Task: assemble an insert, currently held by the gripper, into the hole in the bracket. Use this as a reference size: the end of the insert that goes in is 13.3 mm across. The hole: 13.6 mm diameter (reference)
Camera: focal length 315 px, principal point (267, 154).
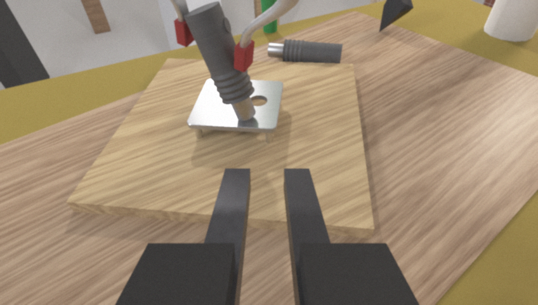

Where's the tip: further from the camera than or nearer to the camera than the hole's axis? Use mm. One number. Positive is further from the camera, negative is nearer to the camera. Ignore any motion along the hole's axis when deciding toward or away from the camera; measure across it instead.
-19.0
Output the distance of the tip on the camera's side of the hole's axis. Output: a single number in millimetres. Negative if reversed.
+19.0
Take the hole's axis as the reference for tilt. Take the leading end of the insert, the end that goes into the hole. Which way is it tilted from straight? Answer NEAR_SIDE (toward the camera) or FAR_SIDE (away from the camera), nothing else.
NEAR_SIDE
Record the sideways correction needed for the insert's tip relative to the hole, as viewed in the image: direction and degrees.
Left, 16°
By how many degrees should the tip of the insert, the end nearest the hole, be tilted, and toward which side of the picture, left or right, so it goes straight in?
16° to the left
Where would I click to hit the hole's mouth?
(258, 100)
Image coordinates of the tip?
(246, 115)
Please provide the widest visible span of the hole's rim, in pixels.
19
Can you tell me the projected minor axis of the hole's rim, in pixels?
11
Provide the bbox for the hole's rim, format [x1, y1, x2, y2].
[248, 95, 267, 106]
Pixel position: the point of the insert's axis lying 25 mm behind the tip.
(232, 81)
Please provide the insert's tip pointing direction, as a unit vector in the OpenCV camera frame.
[0.32, 0.77, 0.56]
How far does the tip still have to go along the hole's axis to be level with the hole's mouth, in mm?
2.2 mm
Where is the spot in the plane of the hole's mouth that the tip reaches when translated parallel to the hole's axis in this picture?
(247, 118)
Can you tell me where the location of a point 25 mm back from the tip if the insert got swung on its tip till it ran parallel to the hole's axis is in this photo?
(243, 82)
